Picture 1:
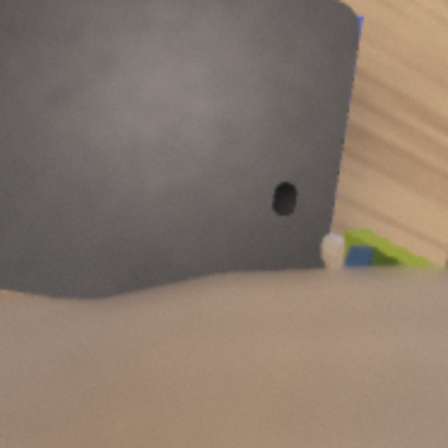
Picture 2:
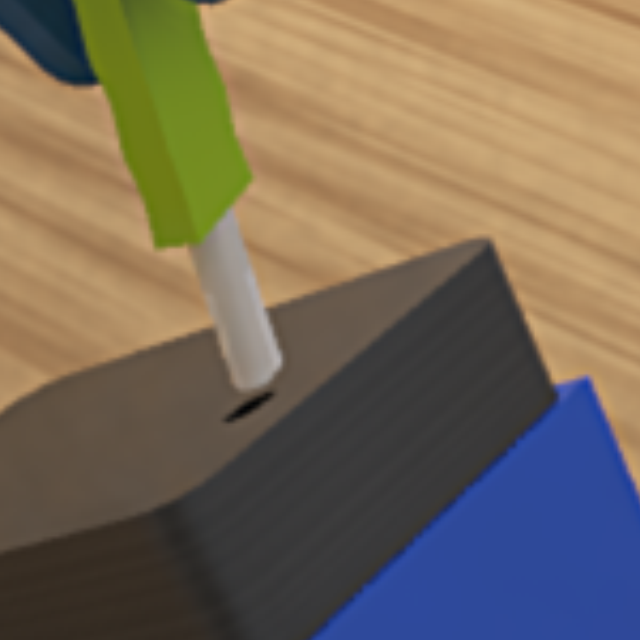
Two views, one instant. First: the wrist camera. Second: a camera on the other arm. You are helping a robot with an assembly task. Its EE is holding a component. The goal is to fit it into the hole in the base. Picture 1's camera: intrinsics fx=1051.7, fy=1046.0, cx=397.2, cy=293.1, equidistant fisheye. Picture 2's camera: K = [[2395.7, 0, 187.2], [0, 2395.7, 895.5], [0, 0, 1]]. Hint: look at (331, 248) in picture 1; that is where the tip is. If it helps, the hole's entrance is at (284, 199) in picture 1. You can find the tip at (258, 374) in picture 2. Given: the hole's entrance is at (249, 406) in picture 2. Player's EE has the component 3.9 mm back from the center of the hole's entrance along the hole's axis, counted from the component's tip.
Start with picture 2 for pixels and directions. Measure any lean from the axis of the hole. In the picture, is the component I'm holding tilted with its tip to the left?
Yes
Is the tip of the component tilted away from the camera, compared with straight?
Yes
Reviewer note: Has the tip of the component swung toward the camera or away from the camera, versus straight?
The tip has swung 13.6° away from the camera.
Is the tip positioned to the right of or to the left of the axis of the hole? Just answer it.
Right
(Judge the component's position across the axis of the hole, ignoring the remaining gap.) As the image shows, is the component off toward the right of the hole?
Yes
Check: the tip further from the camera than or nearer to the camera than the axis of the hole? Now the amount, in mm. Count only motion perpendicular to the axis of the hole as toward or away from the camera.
Nearer, 10.1 mm
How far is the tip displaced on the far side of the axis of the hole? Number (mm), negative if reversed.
-10.1
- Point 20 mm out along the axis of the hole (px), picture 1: (284, 197)
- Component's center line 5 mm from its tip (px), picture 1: (340, 254)
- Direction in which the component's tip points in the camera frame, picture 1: [-0.32, -0.21, 0.92]
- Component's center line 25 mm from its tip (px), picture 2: (153, 55)
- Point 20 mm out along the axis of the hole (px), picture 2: (137, 173)
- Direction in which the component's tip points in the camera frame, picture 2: [0.31, 0.76, 0.58]
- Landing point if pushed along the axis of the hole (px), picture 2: (280, 420)
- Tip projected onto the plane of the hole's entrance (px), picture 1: (330, 247)
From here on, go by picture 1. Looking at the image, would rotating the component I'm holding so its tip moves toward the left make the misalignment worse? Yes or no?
Yes
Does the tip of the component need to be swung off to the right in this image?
Yes.
